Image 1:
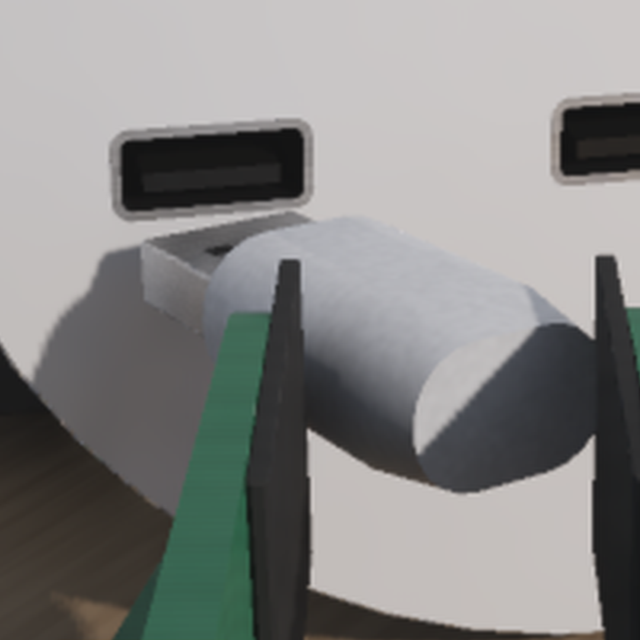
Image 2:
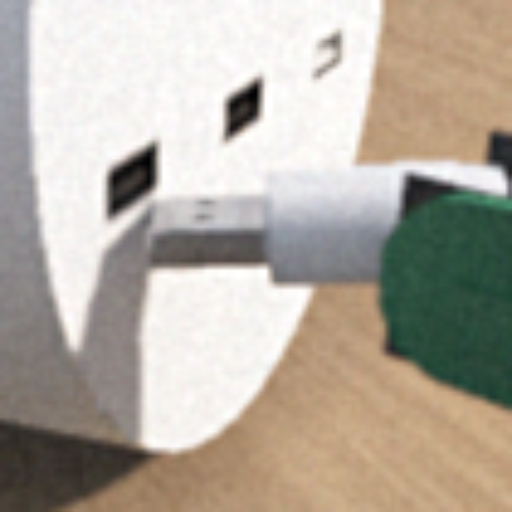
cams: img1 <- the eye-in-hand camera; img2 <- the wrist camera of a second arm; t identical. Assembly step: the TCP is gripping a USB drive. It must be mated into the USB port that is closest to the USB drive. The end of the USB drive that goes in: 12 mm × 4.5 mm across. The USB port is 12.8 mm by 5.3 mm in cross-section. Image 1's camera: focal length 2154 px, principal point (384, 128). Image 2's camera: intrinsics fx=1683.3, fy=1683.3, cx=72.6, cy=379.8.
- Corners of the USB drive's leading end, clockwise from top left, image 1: (138, 239), (294, 208), (297, 270), (142, 302)
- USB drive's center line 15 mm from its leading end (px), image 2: (297, 227)

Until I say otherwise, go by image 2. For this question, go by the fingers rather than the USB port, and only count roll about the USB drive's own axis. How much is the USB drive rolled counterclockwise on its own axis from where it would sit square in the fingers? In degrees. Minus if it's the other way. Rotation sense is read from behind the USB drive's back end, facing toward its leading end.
+1

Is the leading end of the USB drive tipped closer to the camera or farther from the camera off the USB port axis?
Closer

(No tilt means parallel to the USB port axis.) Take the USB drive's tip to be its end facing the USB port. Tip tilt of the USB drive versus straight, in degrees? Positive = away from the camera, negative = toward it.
-17°
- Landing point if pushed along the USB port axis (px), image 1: (215, 243)
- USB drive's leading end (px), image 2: (151, 233)
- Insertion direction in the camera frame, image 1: [-0.21, -0.30, 0.93]
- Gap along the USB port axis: 2.2 mm
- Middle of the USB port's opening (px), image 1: (212, 169)
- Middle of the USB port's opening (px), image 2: (132, 179)
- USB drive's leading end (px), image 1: (219, 255)

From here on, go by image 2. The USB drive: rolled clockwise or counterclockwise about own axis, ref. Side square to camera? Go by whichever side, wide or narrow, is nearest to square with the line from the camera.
Counterclockwise
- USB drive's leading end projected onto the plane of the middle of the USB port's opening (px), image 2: (132, 230)
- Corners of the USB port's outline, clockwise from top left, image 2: (106, 171), (158, 139), (157, 187), (106, 221)

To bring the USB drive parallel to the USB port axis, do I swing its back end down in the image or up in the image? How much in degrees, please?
10° down

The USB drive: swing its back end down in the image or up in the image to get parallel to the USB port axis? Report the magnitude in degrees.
10° down

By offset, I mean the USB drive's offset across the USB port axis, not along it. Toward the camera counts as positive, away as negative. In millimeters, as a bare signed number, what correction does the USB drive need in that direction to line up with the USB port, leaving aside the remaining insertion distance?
1.8

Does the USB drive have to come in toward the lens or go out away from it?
in

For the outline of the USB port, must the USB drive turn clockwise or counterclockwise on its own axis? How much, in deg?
0°
